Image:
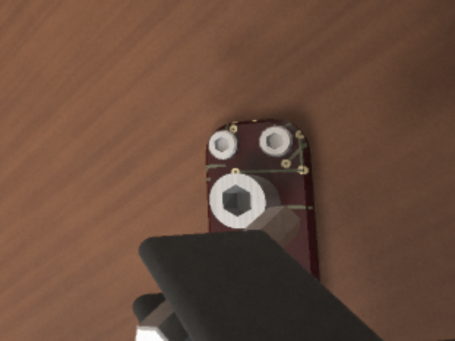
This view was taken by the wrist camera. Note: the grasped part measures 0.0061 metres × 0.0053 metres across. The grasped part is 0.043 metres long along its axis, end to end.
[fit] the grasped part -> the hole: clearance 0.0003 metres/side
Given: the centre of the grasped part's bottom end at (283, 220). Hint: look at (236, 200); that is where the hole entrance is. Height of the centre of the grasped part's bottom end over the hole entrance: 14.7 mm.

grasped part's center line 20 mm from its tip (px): (234, 268)
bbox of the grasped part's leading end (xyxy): [266, 204, 301, 234]
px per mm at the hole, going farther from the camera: 4.7
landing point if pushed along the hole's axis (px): (311, 219)
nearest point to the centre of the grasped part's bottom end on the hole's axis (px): (204, 199)
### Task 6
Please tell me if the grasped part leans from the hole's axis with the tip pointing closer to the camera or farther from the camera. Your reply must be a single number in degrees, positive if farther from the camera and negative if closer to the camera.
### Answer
-3
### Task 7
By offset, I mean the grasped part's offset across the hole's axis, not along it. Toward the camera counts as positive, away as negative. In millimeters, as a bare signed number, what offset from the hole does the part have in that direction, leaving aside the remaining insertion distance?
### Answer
14.2
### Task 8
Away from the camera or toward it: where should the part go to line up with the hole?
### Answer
Away from it
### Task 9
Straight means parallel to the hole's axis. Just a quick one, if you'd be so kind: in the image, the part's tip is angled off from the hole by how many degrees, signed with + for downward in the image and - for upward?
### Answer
-21°
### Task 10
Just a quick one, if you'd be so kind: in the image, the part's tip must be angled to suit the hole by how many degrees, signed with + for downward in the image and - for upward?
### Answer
+21°
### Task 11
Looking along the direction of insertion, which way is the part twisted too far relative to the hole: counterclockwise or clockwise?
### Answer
clockwise
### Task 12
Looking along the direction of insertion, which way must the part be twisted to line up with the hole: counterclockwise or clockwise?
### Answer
counterclockwise
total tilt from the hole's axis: 21°
